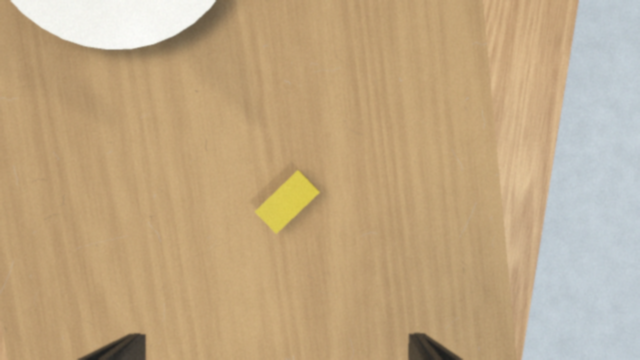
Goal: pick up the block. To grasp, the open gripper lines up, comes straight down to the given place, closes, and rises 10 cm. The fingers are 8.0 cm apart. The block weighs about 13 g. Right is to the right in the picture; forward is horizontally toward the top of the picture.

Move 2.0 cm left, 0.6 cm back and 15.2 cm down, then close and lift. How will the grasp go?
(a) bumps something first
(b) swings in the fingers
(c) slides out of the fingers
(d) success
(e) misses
e
